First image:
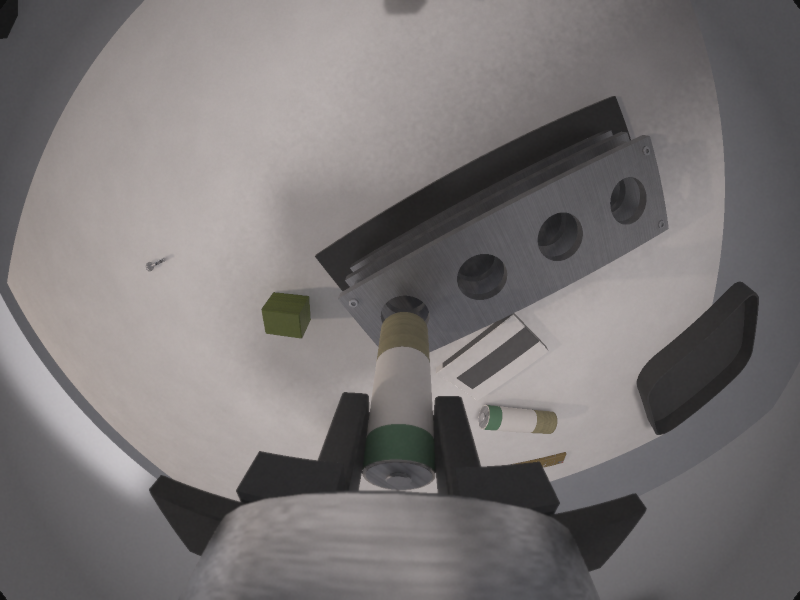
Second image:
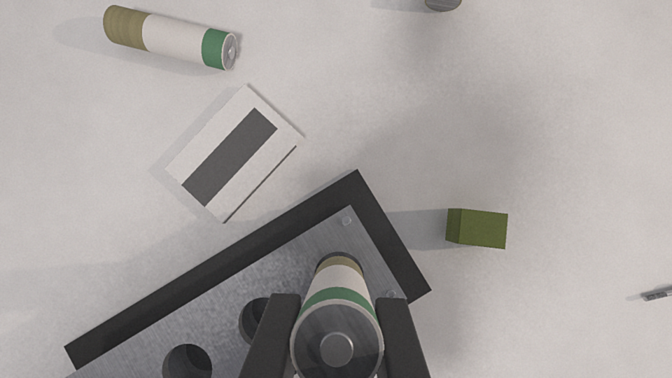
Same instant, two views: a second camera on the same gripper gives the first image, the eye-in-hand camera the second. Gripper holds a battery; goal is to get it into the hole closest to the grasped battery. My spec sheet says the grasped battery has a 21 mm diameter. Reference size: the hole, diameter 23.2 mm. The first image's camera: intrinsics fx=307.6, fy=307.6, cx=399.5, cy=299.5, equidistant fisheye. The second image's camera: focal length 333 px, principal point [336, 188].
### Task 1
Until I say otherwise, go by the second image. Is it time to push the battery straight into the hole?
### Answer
Yes. It's lined up and straight, so guide it straight in.
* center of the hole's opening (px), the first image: [405, 316]
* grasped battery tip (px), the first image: [404, 330]
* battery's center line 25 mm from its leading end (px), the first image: [403, 370]
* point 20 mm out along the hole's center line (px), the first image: [404, 343]
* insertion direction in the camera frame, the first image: [0.03, -0.52, 0.85]
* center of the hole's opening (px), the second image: [338, 276]
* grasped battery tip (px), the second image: [338, 280]
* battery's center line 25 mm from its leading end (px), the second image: [338, 295]
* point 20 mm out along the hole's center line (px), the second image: [338, 286]
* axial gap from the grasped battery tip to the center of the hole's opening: 0.0105 m
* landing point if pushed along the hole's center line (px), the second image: [339, 275]
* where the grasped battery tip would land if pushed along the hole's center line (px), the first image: [404, 317]
